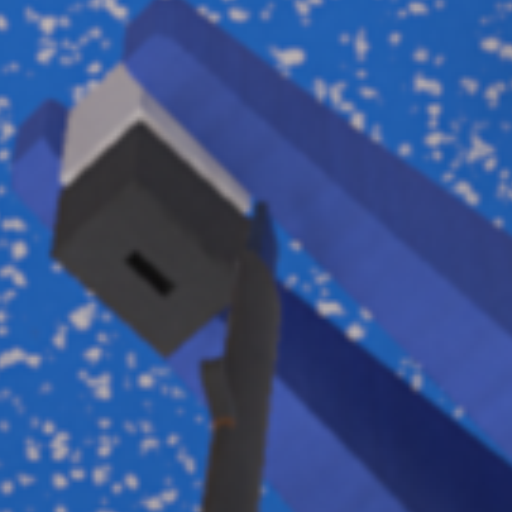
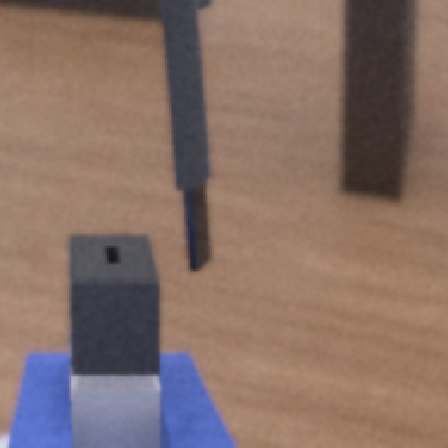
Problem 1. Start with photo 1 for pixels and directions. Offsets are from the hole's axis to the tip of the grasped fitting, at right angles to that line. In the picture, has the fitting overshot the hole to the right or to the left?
It has overshot to the right.

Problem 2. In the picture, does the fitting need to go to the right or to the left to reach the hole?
It needs to go to the left.

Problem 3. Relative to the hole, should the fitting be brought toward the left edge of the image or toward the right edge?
It should be brought toward the left edge.

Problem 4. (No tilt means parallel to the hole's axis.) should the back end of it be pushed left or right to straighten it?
right

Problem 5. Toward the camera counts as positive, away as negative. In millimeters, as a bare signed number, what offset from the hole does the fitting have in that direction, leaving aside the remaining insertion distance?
4

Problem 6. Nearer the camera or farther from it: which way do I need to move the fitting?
Farther from it.

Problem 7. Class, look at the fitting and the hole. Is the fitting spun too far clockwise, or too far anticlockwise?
clockwise

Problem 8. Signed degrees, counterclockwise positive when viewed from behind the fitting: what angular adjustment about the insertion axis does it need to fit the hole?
+32
